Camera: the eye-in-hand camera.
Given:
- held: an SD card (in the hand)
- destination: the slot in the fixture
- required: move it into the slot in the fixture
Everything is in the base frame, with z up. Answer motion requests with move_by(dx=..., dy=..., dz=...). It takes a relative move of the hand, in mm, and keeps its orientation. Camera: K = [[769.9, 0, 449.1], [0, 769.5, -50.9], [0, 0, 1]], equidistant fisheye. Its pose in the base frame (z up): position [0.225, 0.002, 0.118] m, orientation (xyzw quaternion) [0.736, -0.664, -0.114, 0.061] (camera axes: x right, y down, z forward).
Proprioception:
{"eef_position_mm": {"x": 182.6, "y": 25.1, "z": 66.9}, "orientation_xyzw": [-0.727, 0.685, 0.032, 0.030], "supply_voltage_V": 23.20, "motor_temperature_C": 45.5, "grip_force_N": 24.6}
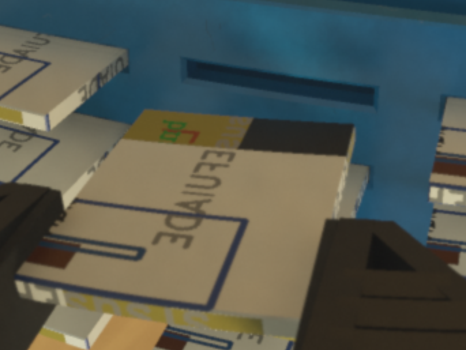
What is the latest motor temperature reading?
45.5 C
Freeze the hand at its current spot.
move_by(dx=0.0, dy=0.0, dz=0.0)
